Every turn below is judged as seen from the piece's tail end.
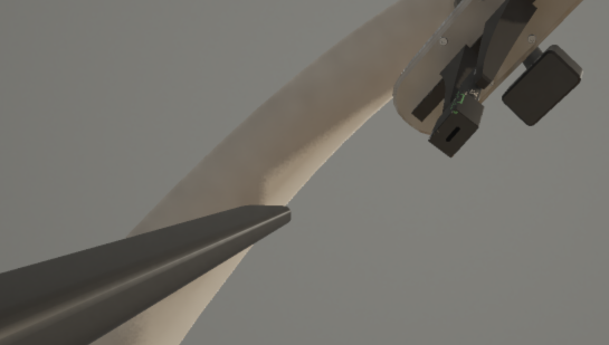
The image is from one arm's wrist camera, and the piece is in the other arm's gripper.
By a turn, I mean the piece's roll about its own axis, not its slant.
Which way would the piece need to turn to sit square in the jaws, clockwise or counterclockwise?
Counterclockwise
